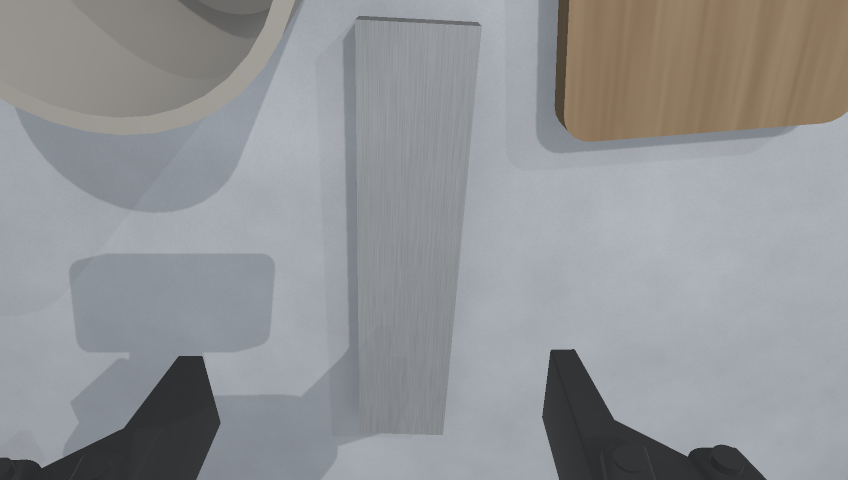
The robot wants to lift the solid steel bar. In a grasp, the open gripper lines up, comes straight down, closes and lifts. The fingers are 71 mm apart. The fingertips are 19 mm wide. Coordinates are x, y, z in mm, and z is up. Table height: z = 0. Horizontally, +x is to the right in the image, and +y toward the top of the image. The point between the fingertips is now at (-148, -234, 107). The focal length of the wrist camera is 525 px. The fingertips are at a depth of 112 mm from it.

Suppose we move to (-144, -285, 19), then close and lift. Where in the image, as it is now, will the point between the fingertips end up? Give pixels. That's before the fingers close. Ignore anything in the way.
(409, 327)

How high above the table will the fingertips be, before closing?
19 mm

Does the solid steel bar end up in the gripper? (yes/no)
no
